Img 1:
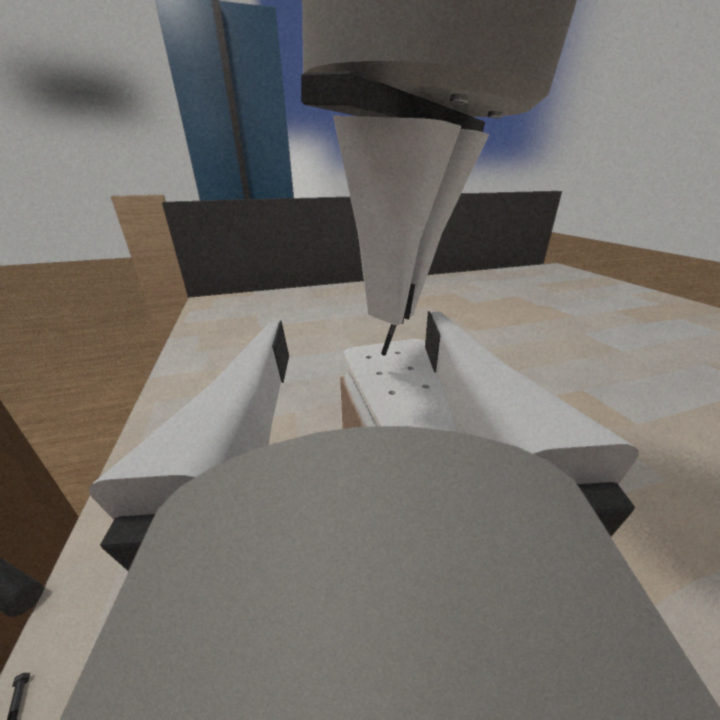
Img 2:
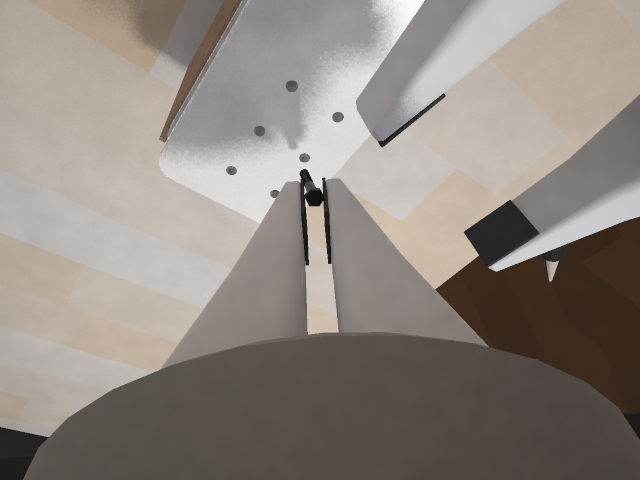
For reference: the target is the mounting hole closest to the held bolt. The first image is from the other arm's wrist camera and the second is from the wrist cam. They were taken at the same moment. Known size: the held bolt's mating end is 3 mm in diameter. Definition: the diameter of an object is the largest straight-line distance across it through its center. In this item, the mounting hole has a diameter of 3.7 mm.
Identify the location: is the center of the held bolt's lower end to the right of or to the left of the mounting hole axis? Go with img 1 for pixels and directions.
right

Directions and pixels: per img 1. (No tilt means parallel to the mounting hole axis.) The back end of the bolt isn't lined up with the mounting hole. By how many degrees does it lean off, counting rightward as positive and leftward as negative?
+13°

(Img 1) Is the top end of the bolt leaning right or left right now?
Right

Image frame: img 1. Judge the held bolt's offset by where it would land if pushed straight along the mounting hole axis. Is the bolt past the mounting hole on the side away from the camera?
No

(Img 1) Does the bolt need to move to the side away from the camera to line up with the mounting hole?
Yes

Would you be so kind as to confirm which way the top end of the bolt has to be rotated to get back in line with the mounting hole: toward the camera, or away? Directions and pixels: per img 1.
Away

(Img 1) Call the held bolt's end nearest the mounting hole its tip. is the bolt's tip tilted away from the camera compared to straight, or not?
yes
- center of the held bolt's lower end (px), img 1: (383, 353)
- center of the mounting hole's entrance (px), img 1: (379, 373)
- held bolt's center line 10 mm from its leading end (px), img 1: (388, 339)
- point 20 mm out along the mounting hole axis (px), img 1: (380, 338)
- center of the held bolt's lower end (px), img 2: (304, 173)
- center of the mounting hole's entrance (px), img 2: (304, 157)
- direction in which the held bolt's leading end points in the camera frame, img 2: [-0.14, -0.39, 0.91]
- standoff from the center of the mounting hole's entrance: 11.9 mm
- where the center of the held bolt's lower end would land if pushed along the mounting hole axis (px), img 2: (303, 153)
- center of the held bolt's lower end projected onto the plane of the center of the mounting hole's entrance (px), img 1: (382, 374)
